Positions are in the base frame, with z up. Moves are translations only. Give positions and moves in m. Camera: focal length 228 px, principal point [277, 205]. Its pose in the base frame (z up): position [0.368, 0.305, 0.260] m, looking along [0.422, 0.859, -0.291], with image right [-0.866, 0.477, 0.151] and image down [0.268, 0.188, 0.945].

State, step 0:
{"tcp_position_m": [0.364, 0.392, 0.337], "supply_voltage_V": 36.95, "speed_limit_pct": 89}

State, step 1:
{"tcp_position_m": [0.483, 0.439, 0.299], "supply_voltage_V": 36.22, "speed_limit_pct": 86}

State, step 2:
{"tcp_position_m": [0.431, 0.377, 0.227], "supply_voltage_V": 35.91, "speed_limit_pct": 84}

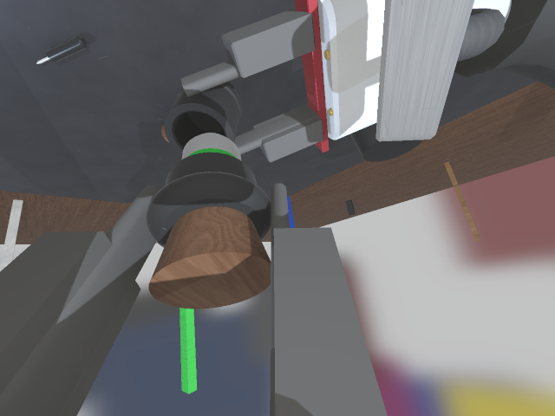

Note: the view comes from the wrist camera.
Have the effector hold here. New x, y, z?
[0.431, 0.377, 0.227]
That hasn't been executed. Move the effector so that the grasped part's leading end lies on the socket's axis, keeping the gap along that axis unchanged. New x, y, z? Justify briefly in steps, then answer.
Now at [0.431, 0.377, 0.227]
Move by [0.009, -0.005, -0.001]
x: 0.431 + 0.009 = 0.440
y: 0.377 - 0.005 = 0.372
z: 0.227 - 0.001 = 0.226
=> [0.440, 0.372, 0.226]
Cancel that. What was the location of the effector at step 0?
[0.364, 0.392, 0.337]
